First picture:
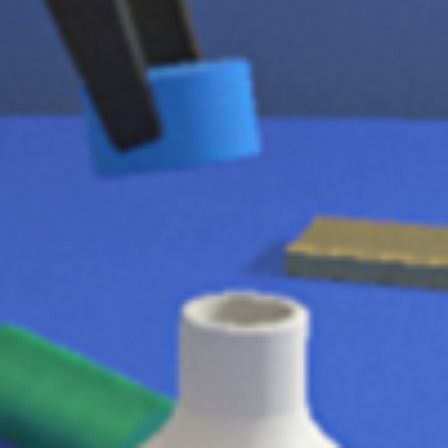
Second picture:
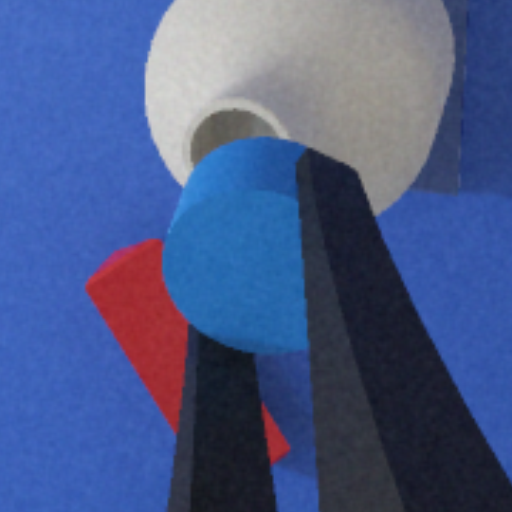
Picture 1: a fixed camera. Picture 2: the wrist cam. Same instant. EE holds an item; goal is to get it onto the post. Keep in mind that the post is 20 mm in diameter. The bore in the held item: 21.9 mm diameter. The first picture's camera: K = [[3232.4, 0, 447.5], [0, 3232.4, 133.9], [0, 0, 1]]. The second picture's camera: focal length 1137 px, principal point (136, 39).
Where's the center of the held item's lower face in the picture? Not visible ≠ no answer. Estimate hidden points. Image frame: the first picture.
(176, 163)
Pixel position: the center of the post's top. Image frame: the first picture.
(243, 311)
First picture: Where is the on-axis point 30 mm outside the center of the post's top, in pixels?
(247, 127)
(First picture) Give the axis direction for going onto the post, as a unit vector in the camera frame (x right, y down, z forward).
[-0.04, 0.97, 0.24]
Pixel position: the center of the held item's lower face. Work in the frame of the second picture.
(270, 215)
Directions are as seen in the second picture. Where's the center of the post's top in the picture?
(236, 155)
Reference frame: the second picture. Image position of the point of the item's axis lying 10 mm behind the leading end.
(262, 255)
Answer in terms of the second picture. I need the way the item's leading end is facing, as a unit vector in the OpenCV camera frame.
[0.22, -0.40, 0.89]
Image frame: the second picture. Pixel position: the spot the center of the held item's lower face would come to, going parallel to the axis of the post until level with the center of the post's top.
(303, 163)
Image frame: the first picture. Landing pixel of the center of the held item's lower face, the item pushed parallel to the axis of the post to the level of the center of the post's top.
(173, 315)
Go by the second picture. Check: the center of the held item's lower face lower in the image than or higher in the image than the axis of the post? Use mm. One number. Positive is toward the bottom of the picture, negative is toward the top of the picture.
+0.1
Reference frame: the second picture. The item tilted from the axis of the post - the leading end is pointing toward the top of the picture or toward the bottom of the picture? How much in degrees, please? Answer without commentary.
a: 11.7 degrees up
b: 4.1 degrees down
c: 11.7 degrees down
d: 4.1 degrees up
a
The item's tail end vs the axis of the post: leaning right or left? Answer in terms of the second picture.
right
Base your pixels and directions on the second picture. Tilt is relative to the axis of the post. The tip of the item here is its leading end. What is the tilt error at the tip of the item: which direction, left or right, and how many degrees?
Left, 6.1°
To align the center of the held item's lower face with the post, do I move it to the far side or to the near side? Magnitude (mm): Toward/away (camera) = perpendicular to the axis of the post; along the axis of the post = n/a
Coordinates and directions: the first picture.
far side, 2.9 mm
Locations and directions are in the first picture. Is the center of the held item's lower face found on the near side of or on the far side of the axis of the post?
near side
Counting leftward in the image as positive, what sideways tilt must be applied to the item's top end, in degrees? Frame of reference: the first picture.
-9.0°
